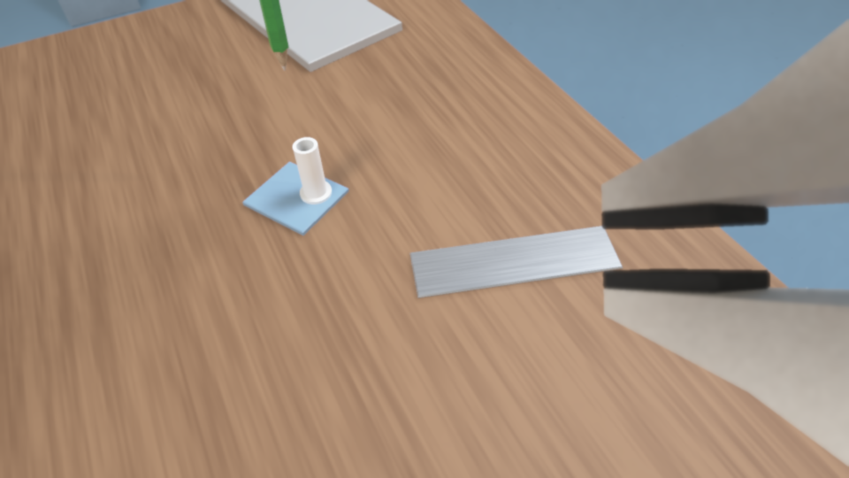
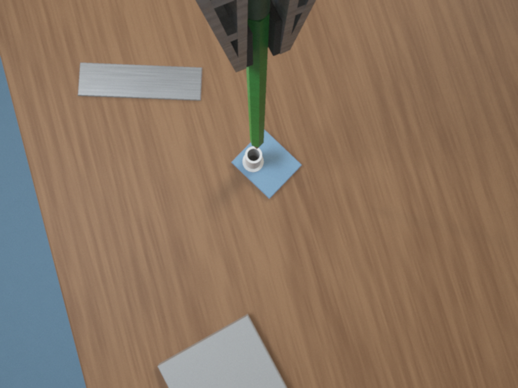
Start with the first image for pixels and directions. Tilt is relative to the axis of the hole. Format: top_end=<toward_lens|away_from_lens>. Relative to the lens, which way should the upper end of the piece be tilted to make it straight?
top_end=away_from_lens

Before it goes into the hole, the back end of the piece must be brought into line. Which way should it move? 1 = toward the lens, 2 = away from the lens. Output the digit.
2

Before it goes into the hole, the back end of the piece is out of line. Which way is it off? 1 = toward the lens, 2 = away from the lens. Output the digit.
1

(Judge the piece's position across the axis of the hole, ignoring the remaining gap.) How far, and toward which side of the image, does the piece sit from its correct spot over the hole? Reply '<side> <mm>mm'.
left 1mm

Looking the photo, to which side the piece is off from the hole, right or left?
Left

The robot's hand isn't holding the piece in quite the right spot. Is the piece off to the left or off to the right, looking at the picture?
It's off to the left.

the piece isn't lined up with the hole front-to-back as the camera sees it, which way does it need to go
forward, toward the camera

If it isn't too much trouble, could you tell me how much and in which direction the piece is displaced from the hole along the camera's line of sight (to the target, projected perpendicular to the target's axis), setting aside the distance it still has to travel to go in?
3 mm away from the camera

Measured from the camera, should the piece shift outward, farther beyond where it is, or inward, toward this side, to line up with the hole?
Inward
